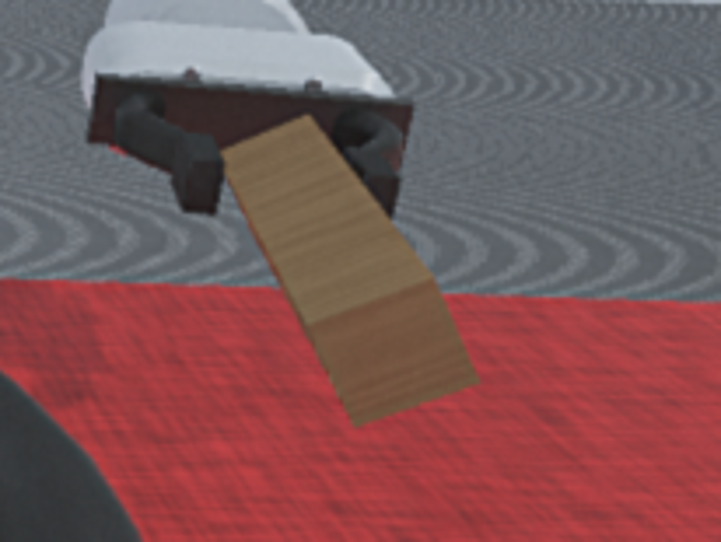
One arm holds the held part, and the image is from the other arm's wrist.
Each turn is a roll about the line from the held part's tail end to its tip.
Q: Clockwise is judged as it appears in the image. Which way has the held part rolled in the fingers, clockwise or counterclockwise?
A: counterclockwise
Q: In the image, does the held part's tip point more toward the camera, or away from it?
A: toward
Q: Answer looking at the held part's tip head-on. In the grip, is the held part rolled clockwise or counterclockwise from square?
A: counterclockwise
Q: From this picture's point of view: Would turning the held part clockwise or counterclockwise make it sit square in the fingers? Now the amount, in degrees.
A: 31° clockwise
